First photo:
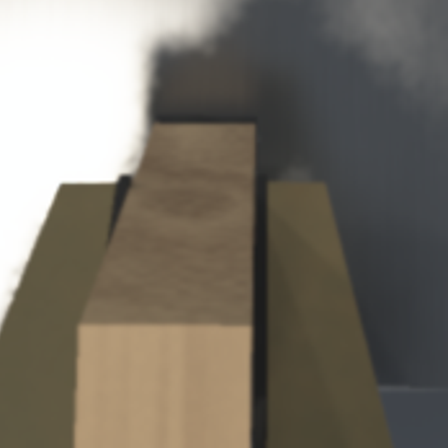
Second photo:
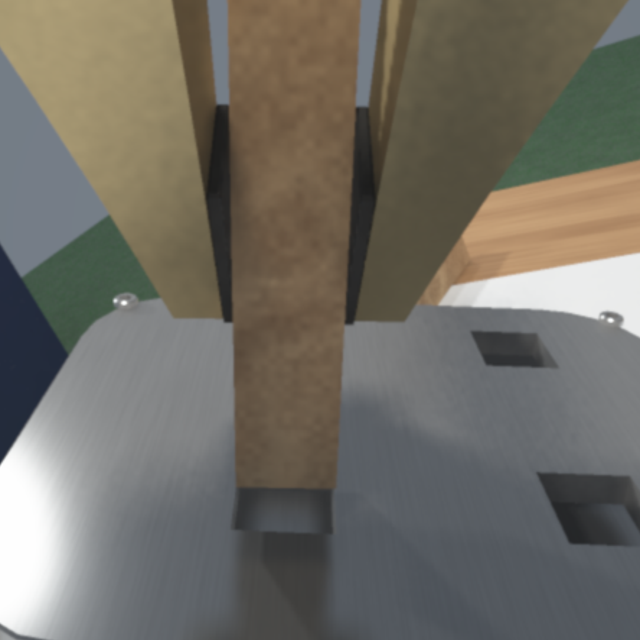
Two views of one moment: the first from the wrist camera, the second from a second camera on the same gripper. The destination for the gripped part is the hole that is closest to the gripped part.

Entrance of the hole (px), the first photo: (204, 173)
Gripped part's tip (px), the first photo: (203, 179)
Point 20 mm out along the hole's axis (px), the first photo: (199, 215)
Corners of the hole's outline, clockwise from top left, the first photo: (154, 114), (258, 116), (255, 233), (149, 231)
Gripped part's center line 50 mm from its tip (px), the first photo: (177, 333)
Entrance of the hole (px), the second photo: (284, 494)
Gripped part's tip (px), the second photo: (286, 454)
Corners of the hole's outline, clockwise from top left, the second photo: (239, 460), (332, 464), (336, 534), (230, 529)
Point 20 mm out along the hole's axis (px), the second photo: (288, 371)
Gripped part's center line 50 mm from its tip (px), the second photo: (292, 92)
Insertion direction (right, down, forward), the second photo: [-0.03, 0.93, 0.35]
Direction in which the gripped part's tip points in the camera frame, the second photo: [-0.01, 0.93, 0.37]
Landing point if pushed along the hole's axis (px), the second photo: (285, 491)
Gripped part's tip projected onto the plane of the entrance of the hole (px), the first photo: (205, 167)
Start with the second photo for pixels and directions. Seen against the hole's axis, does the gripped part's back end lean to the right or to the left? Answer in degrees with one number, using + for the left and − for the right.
1
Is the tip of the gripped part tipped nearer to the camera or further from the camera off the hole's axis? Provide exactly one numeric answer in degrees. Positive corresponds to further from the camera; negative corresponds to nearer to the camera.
1
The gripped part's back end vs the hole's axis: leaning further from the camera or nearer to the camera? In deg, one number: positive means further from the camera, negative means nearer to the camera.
-1
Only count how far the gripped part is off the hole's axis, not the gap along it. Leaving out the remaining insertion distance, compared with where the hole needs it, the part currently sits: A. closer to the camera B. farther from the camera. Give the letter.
B
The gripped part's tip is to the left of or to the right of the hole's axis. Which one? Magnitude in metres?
0.000 m
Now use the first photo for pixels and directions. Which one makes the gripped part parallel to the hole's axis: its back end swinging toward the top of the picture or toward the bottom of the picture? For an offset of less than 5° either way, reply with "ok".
ok
